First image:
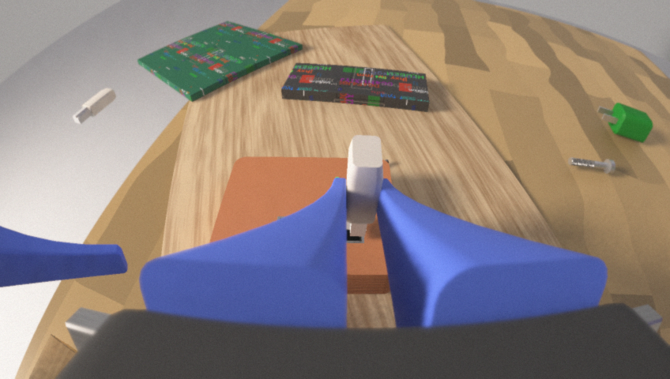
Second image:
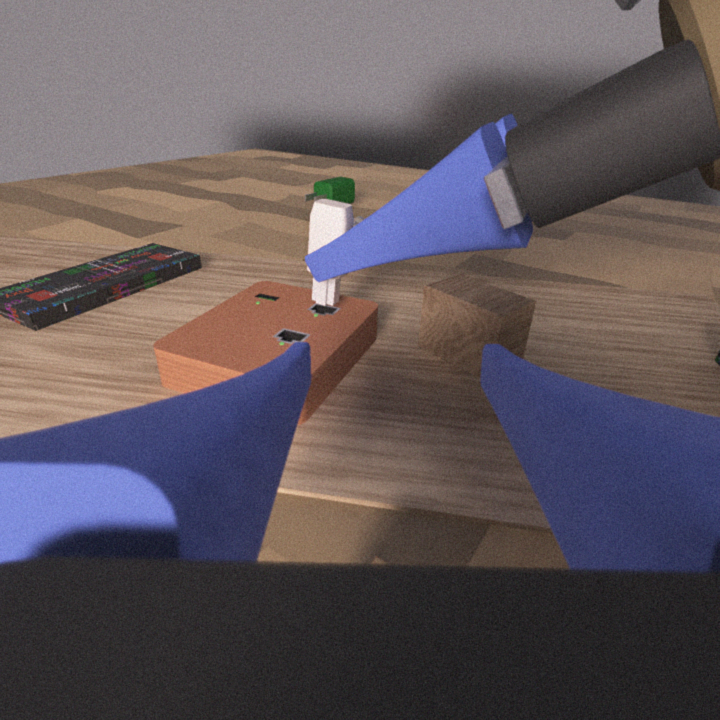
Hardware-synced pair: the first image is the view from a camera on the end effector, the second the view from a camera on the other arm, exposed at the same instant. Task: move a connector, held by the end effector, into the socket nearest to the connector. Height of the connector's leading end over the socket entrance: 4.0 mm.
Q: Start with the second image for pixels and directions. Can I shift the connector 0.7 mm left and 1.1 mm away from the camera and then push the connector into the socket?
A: No. That move goes the wrong way. Swing the connector's back end 5 degrees left, pivoting on its tip. Move the connector 0.7 mm left and 1.1 mm toward the camera. Then push it straight in.
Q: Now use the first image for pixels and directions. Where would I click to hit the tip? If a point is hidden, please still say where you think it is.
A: (357, 225)
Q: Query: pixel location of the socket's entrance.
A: (353, 230)
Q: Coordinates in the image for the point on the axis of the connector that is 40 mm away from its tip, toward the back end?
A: (365, 165)
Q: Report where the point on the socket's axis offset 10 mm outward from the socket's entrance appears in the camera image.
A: (354, 216)
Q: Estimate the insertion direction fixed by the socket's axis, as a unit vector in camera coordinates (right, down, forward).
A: [0.00, 0.68, 0.73]
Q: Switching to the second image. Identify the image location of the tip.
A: (325, 300)
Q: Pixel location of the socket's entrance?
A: (324, 309)
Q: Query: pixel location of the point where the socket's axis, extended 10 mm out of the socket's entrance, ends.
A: (323, 290)
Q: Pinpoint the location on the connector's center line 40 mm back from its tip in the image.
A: (331, 220)
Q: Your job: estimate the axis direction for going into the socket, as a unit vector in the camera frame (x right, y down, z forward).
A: [-0.03, 0.86, 0.51]
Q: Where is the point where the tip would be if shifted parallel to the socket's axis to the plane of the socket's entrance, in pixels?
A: (325, 308)
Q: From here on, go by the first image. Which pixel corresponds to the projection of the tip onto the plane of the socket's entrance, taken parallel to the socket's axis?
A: (356, 230)
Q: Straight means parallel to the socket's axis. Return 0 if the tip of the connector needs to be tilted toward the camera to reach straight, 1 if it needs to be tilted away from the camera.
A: 0
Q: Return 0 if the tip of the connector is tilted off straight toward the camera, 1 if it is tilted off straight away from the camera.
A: 1
